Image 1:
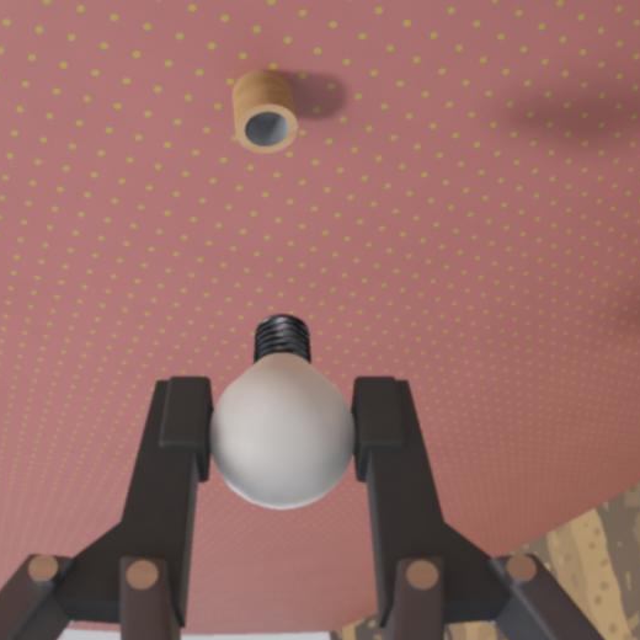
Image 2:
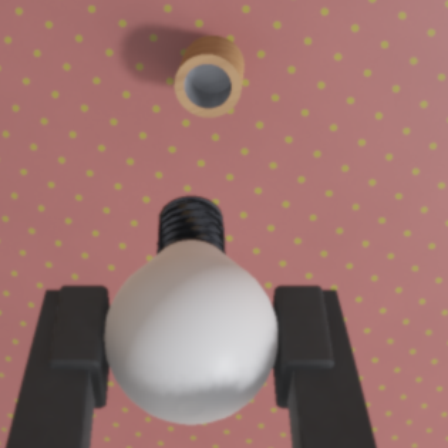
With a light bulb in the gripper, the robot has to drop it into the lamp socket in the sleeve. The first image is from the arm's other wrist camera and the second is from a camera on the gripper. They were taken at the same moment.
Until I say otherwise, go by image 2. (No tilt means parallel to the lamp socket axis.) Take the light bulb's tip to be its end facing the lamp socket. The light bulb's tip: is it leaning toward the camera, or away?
toward

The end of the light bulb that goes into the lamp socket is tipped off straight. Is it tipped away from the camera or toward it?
toward

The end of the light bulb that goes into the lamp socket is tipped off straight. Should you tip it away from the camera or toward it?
away

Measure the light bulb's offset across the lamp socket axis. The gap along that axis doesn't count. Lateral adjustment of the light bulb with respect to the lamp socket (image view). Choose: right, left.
Left

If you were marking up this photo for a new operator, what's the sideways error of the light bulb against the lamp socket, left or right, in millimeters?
Right, 3 mm

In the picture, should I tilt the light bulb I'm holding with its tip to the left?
No
